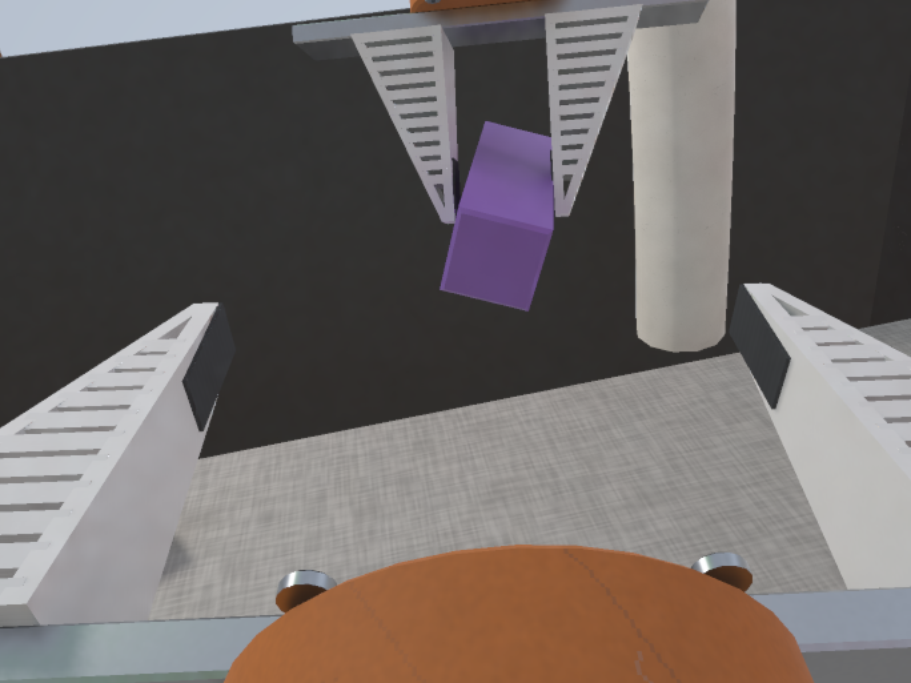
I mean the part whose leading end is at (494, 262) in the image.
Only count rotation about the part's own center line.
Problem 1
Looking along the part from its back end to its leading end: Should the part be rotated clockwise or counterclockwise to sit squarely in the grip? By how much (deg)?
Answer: 19 degrees clockwise

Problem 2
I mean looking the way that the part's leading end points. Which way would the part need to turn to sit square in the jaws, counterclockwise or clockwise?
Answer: clockwise

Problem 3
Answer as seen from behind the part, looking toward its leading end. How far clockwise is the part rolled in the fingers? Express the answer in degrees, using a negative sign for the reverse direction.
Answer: -19

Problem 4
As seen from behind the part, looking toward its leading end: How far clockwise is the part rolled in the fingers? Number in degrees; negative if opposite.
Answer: -19
